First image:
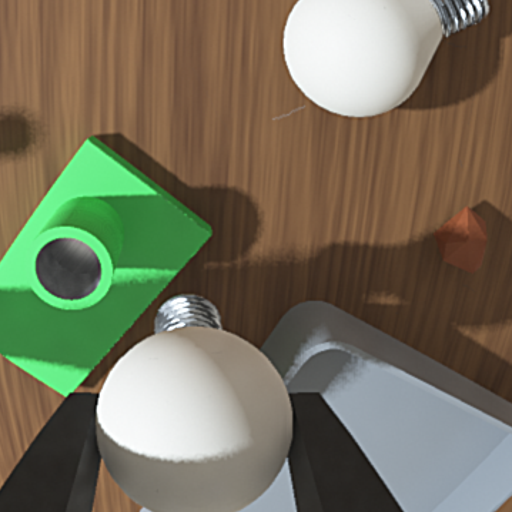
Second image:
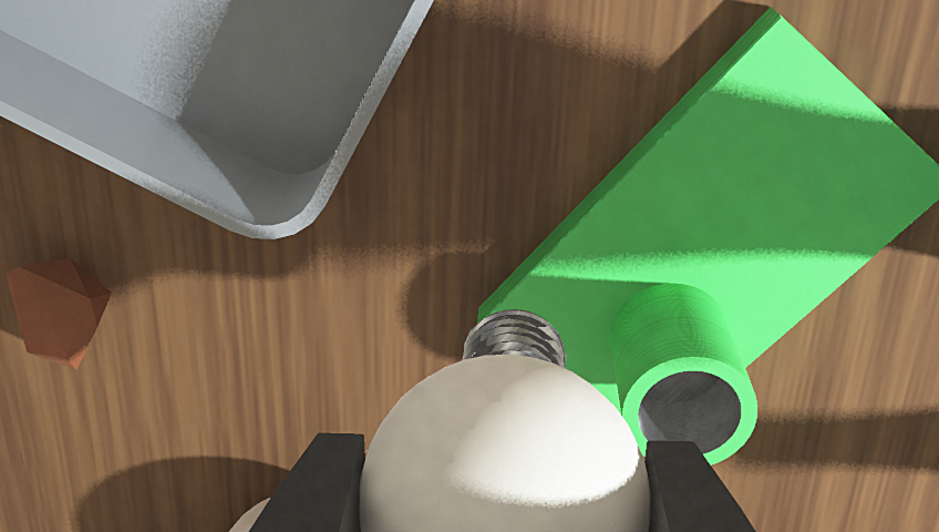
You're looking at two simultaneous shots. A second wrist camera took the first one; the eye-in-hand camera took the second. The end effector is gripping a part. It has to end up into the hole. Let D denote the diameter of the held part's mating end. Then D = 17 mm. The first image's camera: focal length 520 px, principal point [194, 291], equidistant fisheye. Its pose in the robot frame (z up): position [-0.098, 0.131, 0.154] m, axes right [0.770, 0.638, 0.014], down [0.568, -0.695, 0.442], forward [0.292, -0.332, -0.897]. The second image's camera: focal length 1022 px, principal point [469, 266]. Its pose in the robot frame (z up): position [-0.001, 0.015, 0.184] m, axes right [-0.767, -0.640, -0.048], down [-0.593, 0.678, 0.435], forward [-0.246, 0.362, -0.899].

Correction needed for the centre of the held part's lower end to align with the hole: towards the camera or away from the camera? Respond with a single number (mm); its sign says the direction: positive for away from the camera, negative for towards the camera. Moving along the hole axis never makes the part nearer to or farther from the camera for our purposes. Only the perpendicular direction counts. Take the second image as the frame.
+18.3
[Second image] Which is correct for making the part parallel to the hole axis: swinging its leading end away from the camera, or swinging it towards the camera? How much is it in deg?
towards, 1.3°
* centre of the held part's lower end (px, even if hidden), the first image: [187, 321]
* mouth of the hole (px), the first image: [67, 269]
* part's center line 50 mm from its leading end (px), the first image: [197, 465]
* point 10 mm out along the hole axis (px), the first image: [59, 286]
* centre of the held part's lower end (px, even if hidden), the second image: [515, 352]
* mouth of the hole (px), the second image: [689, 414]
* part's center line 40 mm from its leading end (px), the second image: [503, 505]
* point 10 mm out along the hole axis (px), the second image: [698, 449]
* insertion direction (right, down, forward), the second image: [0.05, -0.44, 0.90]
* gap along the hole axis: 3.2 mm
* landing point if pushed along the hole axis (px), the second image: [515, 342]
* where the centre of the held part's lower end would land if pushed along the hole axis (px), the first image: [187, 315]
